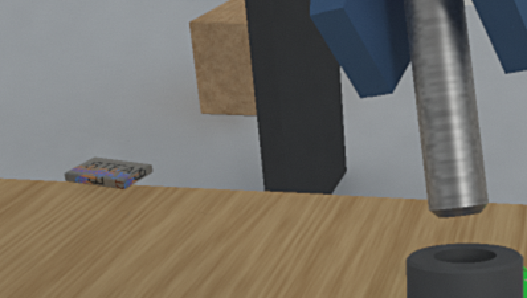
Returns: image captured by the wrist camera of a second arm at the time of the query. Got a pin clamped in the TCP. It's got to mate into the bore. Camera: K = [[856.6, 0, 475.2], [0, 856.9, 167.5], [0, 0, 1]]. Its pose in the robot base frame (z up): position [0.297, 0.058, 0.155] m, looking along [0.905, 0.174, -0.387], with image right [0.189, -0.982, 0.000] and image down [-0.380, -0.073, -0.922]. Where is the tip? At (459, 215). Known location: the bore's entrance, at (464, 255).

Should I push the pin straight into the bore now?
Not yet. Tilt the pin's tail end 6° to the right and 9° toward the viewer, pivoting on its tip. Move the pin 0.5 mm to the right and 3.8 mm away from the viewer. Then slide it straight in.
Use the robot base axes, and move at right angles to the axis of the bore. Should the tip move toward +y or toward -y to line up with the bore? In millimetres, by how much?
0.2 mm +y
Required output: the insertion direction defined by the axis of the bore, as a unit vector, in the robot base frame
[-0.25, -0.06, -0.97]
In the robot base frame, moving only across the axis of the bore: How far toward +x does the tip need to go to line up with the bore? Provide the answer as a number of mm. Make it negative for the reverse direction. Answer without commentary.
3.7
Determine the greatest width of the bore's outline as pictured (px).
63
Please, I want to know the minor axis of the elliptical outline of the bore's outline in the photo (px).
15
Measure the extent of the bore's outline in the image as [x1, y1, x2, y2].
[433, 248, 496, 263]
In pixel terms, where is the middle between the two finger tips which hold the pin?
(424, 41)
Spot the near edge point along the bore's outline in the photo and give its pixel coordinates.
(464, 263)
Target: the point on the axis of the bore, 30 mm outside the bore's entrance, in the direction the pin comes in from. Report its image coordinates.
(461, 11)
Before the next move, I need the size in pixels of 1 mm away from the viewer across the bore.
1.9
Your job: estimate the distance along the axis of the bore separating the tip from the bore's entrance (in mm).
5.8
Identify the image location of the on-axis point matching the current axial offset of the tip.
(464, 209)
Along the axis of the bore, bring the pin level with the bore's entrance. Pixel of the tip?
(460, 262)
